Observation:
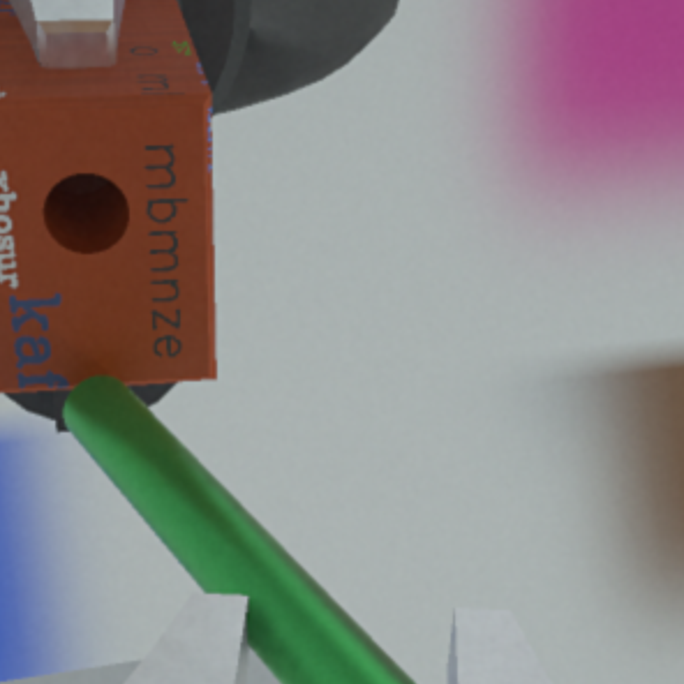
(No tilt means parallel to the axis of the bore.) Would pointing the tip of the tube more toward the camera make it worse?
No
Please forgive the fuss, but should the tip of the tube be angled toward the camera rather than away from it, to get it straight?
Yes
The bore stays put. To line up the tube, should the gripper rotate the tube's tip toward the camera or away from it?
Rotate the tip 5° toward the camera.
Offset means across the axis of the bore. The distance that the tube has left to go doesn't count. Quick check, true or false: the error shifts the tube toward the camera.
False
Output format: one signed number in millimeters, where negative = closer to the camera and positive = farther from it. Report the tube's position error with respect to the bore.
20.8
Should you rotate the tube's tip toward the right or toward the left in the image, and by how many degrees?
Toward the right, 16°
